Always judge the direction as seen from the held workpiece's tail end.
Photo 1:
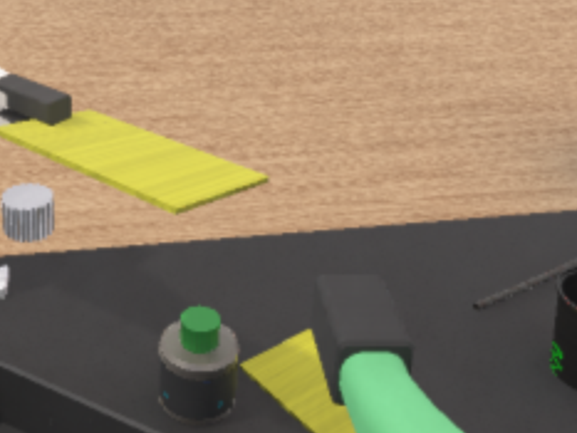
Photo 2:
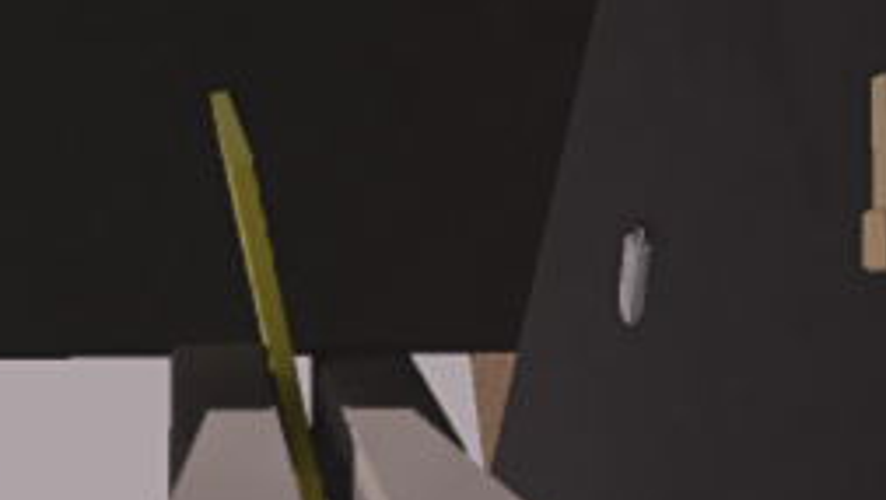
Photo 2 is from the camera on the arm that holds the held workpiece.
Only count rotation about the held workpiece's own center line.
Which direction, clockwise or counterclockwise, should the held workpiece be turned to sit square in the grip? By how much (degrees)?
Clockwise, 11.8 degrees

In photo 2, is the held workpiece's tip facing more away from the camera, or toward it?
Away
